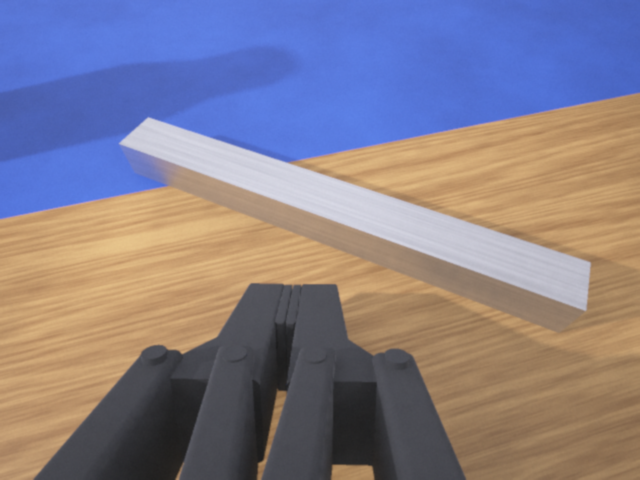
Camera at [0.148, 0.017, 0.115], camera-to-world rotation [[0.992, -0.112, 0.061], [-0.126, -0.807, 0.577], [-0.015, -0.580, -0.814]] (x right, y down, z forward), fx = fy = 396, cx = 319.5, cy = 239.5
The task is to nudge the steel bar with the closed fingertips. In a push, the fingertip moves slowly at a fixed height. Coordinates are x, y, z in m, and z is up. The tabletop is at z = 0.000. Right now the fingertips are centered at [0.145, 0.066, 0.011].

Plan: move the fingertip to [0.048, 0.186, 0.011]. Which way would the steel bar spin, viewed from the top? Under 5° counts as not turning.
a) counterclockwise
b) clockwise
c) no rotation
c

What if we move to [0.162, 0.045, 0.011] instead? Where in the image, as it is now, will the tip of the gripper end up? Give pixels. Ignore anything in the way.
[367, 381]

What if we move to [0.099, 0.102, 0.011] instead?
[145, 231]
